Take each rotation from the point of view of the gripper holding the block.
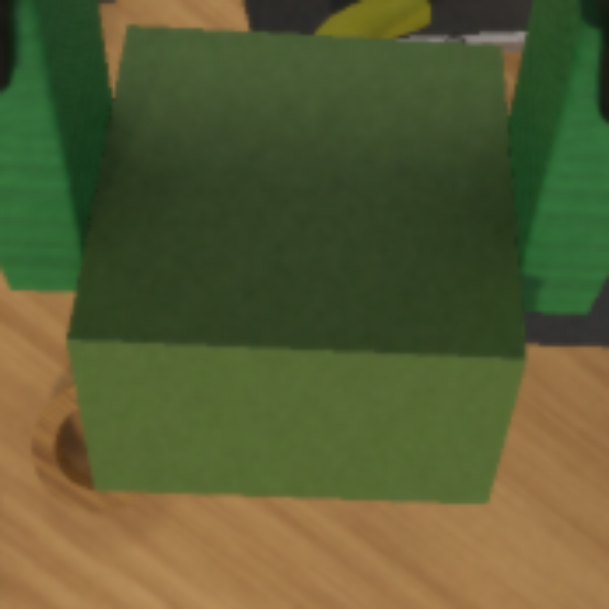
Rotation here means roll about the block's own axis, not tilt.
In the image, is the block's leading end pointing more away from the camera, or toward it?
away
